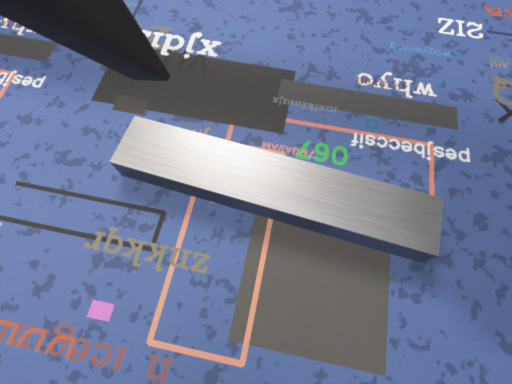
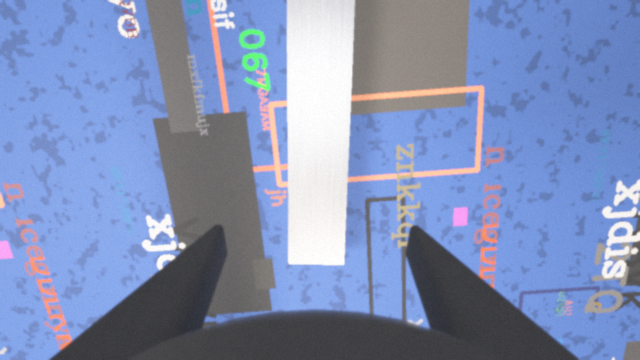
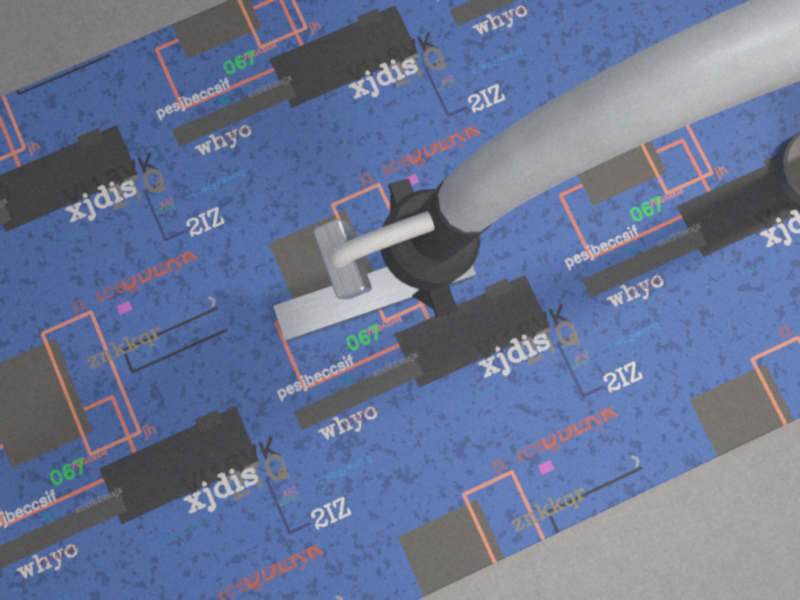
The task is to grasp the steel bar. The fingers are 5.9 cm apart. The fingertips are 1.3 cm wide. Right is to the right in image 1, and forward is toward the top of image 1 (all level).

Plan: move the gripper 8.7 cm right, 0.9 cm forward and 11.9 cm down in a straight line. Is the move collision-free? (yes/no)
no
